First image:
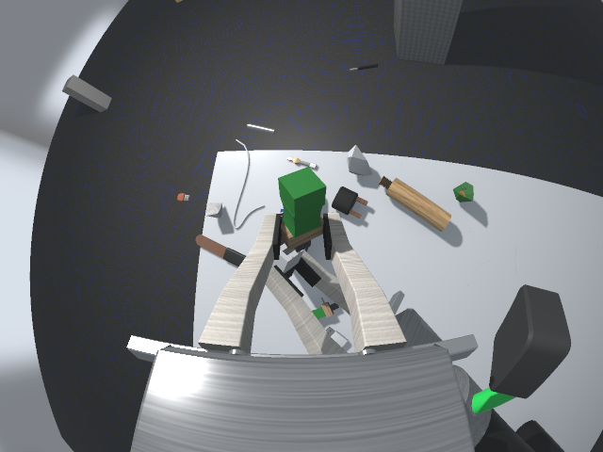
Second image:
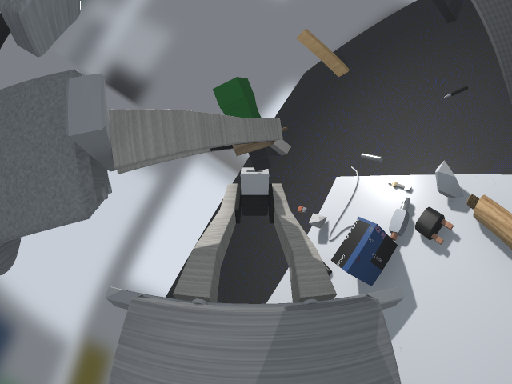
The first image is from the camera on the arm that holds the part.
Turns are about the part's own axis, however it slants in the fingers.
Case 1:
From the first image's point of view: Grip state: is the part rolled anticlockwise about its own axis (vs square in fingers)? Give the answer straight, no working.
Yes
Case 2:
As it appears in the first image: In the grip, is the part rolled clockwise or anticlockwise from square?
Anticlockwise
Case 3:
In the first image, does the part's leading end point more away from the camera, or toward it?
Away
